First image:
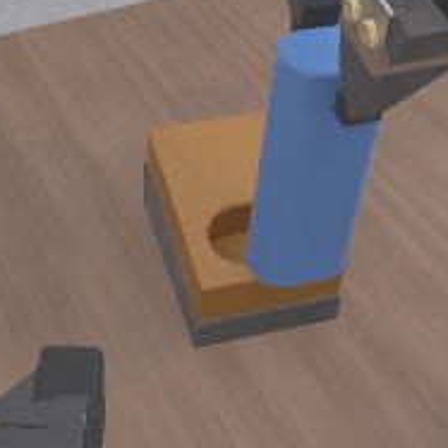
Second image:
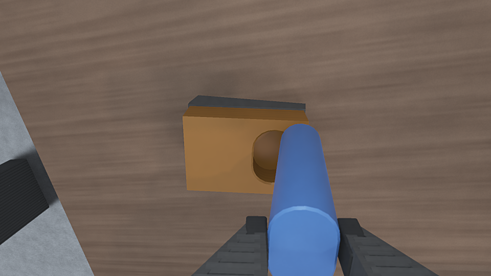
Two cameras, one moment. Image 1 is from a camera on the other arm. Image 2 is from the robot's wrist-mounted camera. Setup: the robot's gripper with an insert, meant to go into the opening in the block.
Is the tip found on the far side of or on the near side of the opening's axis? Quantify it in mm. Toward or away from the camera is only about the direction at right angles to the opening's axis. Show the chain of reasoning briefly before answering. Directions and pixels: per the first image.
The first image: tip at (294, 259), opening at (258, 230)
The second image: tip at (299, 150), opening at (273, 158)
Let g be the gap along the axis, d the offset away from the first image's camera, and s the offset to the right in the first image
s ≈ 12.8 mm
In the first image it looks -6.3 mm out along the axis: 0.61 g + 0.79 d - 0.03 s = -6.3
In the second image it looks -2.9 mm out along the axis: 0.47 g - 0.56 d - 0.68 s = -2.9
Solving: g = 1.8 mm, d = -8.9 mm
Answer: 8.9 mm to the near side
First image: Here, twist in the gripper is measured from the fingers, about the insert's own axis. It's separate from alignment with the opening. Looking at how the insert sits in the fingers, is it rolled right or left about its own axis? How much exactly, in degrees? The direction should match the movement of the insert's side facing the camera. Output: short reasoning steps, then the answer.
Across its tip, its midline runs from (249, 267) to (338, 250)
Square in the fingers, that would run from (249, 267) to (338, 250)
So it's rolled about 0°
Answer: 0°
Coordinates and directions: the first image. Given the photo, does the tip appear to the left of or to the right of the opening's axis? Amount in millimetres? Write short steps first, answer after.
Tip at (294, 259), opening at (258, 230)
Gap along the axis ≈ 1.8 mm
Pushed straight in, it lands at (293, 262)
Its miss has a component of 40.9 px right
Scale that way ≈ 3.18 px/mm
Offset = 40.9 / 3.18 = 12.9 mm
Answer: 12.9 mm right
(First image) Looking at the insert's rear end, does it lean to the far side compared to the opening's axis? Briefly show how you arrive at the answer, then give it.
If it were straight, the insert would be seen about 37° from end-on
It's seen about 44° from end-on
Its rear end leans 44 - 37 = 7° to the far side, so its tip points to the near side
Answer: Yes
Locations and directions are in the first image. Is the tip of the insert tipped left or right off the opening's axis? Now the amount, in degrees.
2° right
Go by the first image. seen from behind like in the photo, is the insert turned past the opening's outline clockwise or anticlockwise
anticlockwise
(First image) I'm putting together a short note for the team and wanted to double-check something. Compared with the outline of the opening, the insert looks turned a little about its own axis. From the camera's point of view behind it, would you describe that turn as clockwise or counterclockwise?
Counterclockwise
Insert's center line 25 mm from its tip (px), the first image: (306, 200)
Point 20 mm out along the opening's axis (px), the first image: (266, 190)
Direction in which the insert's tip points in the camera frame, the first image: [-0.04, 0.79, 0.61]
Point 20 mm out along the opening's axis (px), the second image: (275, 176)
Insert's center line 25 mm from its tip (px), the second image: (300, 171)
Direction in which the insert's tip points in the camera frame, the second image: [0.17, -0.35, 0.92]
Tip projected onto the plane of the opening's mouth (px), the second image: (299, 149)
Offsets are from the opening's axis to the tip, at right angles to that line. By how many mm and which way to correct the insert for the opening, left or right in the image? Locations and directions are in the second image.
15.4 mm left
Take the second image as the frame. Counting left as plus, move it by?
15.4 mm
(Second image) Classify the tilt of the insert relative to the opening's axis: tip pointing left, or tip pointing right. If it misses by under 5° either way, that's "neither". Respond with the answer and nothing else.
Right
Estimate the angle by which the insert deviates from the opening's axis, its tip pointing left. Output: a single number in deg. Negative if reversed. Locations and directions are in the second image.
-7
